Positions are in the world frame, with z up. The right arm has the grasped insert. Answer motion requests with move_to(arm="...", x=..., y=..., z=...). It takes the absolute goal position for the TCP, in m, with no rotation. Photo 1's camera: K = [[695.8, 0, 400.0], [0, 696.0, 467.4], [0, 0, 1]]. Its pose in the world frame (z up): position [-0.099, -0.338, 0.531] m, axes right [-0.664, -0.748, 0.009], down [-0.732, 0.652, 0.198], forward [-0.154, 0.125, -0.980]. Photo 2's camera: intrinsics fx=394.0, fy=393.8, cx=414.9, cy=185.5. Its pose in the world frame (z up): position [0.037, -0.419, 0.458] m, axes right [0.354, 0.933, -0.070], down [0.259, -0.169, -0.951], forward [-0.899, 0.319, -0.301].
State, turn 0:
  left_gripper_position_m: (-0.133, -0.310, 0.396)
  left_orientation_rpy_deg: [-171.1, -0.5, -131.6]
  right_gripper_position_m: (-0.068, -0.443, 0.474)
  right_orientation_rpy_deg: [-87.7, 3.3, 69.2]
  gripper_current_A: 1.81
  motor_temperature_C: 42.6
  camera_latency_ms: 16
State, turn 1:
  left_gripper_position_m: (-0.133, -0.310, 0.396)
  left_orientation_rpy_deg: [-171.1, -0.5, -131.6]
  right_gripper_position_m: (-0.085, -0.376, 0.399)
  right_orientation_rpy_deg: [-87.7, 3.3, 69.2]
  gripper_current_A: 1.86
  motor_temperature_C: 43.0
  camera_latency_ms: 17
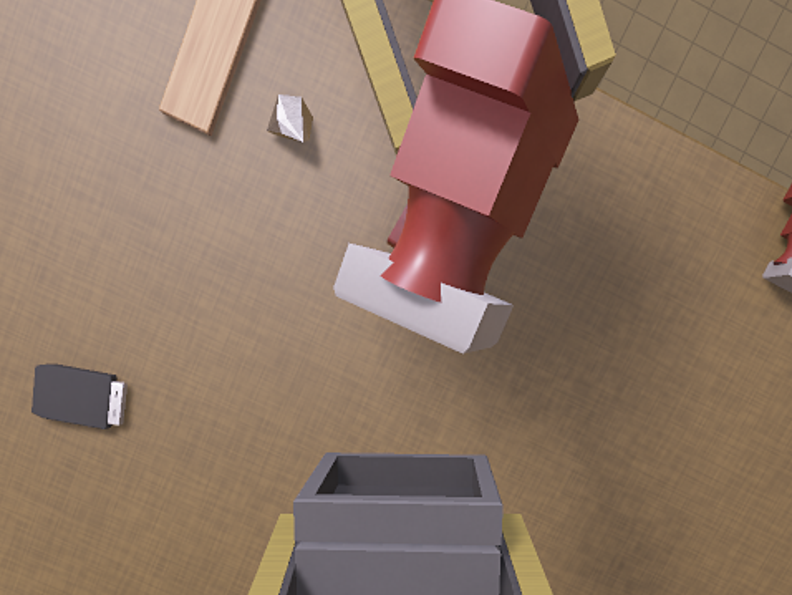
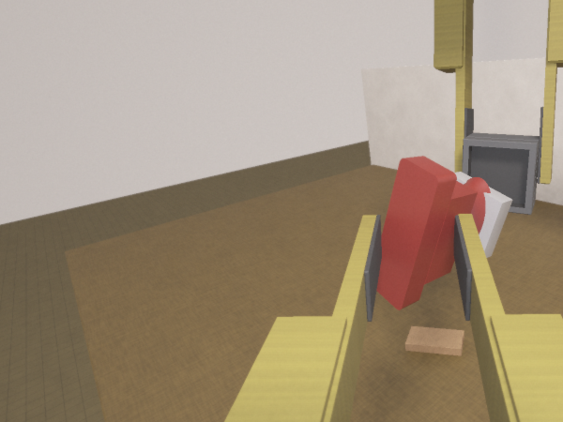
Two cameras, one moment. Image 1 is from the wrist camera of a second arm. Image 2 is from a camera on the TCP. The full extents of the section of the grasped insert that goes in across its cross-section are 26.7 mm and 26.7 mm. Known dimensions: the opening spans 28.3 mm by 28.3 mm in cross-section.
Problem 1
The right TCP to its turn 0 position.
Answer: move_to(arm="right", x=-0.068, y=-0.443, z=0.474)
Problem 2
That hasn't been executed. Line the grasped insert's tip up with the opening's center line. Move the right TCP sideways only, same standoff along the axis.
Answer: move_to(arm="right", x=-0.083, y=-0.373, z=0.408)
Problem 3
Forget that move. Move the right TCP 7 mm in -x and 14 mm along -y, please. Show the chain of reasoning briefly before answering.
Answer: Now at (-0.085, -0.376, 0.399)
Move by (-0.007, -0.014, 0.000)
x: -0.085 - 0.007 = -0.092
y: -0.376 - 0.014 = -0.390
z: 0.399 + 0.000 = 0.399
So: move_to(arm="right", x=-0.092, y=-0.390, z=0.399)
